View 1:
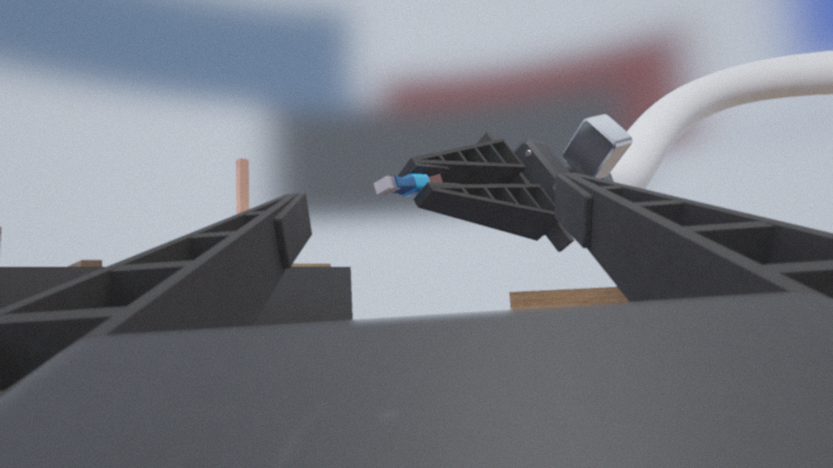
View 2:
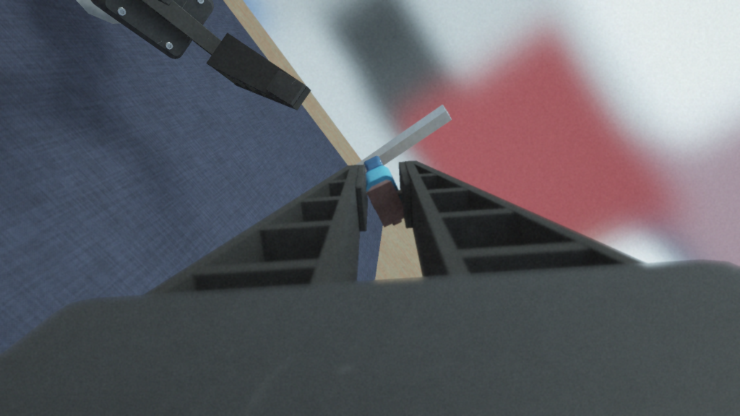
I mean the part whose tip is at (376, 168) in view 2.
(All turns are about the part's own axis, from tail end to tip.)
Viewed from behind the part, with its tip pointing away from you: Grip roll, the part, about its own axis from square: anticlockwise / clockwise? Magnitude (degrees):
anticlockwise, 21°

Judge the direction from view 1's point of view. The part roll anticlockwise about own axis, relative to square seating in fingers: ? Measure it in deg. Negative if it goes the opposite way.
-21

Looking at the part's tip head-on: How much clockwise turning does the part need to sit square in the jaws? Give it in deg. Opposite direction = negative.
-21

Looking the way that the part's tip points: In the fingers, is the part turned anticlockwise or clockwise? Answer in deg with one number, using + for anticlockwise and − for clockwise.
21

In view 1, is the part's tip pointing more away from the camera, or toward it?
toward
